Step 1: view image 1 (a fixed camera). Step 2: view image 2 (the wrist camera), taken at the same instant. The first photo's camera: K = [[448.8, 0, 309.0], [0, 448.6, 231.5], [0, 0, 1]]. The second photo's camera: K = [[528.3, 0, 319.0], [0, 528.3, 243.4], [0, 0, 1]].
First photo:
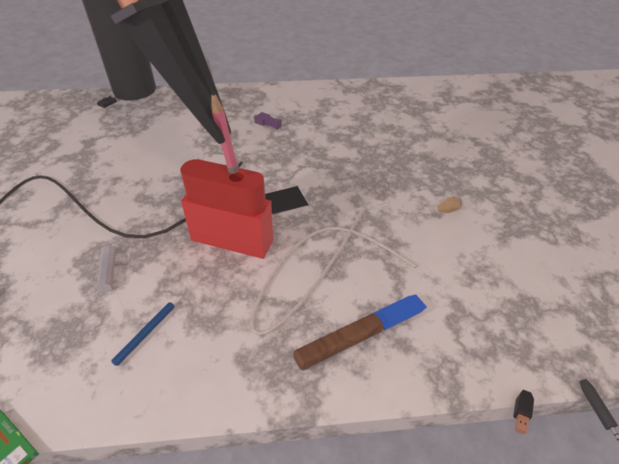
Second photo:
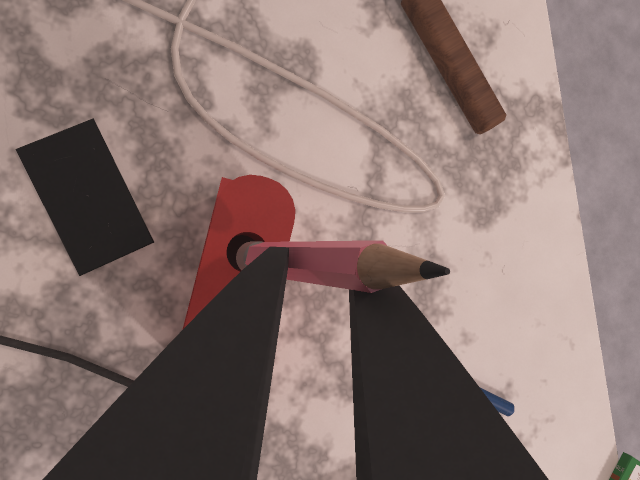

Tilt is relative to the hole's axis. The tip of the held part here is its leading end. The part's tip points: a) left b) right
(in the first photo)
b

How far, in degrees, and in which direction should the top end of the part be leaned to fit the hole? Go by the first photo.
4.5° to the right

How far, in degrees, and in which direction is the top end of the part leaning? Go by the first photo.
4.5° to the left

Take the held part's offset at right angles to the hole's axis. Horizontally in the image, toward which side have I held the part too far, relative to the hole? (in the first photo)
The left.

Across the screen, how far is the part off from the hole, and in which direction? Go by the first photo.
2 mm to the left

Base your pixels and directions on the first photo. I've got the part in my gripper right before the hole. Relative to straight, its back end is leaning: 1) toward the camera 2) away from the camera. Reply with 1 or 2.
1

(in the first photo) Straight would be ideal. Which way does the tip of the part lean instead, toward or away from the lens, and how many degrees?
Away from the lens, 13.5°
